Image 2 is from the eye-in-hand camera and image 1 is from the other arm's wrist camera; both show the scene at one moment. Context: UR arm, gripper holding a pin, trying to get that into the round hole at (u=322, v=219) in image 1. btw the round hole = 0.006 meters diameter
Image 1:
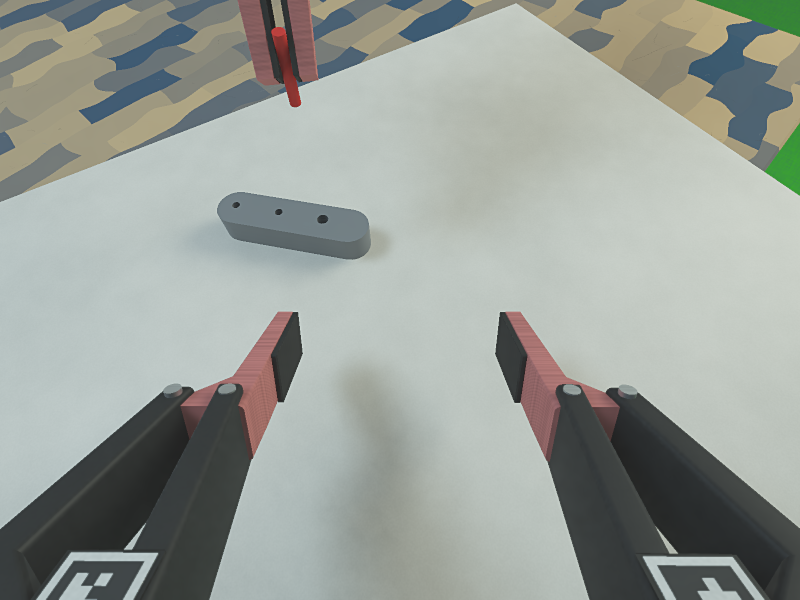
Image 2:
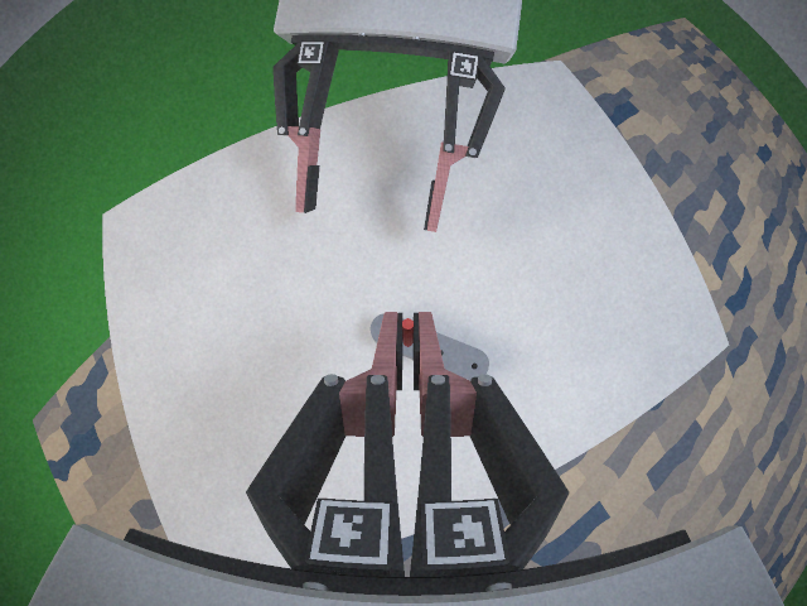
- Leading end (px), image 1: (295, 103)
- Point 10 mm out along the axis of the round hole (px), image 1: (319, 206)
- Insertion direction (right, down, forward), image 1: [0.02, 0.48, 0.88]
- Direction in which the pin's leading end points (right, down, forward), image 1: [-0.02, 0.38, 0.93]
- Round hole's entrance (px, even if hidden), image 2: (405, 338)
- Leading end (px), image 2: (408, 342)
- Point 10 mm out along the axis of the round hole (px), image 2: (406, 336)
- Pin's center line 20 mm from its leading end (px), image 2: (408, 330)
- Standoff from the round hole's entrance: 60.5 mm
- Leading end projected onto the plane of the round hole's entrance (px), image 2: (405, 354)
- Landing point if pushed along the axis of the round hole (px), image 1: (321, 204)
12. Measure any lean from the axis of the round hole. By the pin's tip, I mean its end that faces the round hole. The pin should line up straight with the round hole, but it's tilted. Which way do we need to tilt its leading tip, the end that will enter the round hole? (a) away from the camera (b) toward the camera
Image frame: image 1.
b
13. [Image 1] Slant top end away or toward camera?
away
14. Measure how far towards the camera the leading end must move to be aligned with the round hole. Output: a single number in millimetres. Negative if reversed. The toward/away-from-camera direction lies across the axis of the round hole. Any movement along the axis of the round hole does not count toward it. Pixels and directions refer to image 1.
10.5
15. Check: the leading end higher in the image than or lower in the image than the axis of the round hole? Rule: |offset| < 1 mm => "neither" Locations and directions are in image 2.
Lower
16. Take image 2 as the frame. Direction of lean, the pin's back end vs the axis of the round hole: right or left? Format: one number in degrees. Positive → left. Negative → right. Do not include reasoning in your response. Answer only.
1
